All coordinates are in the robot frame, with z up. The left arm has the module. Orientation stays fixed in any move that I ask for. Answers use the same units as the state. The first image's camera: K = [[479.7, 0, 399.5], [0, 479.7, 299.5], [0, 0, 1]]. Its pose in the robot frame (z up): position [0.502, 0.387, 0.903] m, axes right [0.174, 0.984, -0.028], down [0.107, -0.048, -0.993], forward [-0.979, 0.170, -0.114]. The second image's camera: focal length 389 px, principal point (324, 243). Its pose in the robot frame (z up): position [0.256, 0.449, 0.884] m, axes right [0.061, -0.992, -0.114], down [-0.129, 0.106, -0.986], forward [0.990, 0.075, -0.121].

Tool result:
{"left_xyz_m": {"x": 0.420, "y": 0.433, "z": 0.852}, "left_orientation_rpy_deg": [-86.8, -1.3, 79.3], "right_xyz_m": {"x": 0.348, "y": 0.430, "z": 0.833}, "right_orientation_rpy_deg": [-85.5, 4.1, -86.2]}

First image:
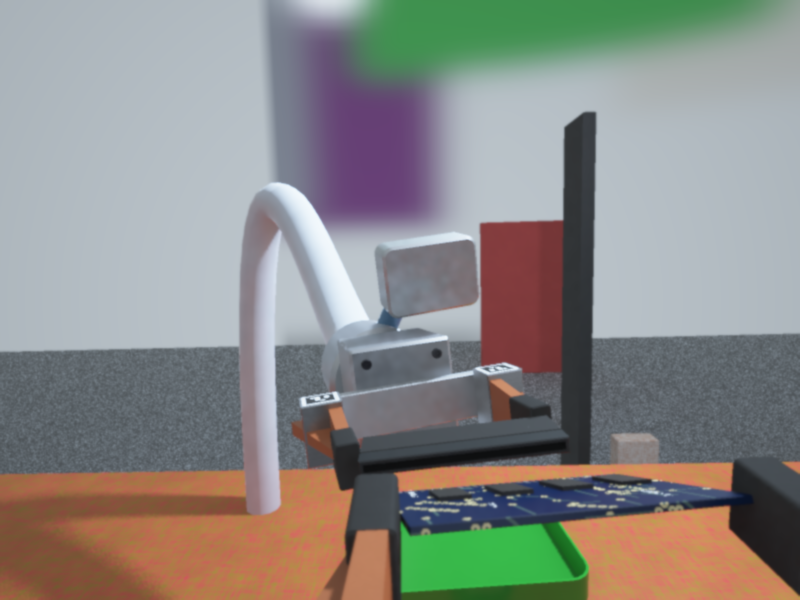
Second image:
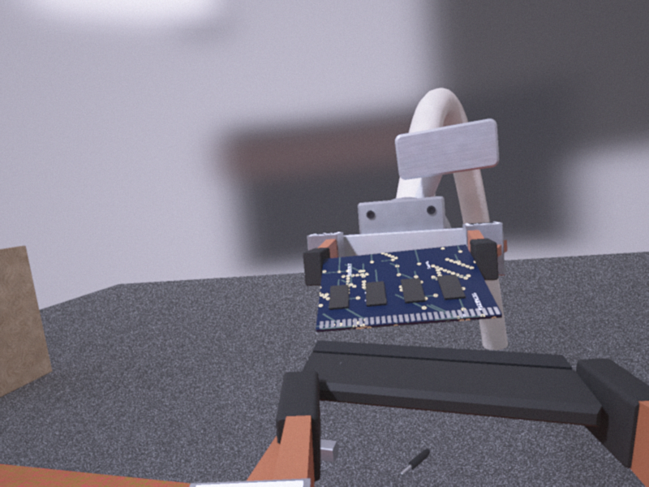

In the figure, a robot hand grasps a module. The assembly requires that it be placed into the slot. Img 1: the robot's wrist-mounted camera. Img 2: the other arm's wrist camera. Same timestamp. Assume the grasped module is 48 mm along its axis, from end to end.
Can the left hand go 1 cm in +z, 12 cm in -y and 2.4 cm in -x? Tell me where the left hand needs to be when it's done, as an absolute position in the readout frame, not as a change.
{"x": 0.396, "y": 0.313, "z": 0.862}
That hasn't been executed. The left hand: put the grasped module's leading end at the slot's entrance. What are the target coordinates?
{"x": 0.397, "y": 0.429, "z": 0.850}
